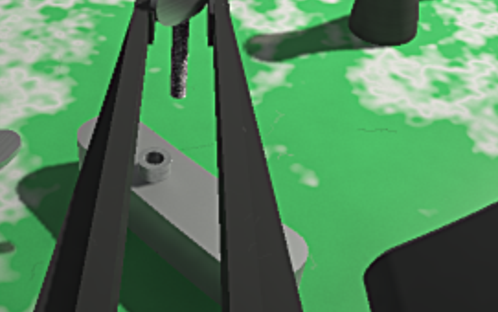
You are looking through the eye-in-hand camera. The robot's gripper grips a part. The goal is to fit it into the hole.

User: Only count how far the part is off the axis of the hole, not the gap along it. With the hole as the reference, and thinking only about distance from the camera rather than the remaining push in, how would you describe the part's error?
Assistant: Further from the camera than the target

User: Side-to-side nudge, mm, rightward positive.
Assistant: -6.6 mm
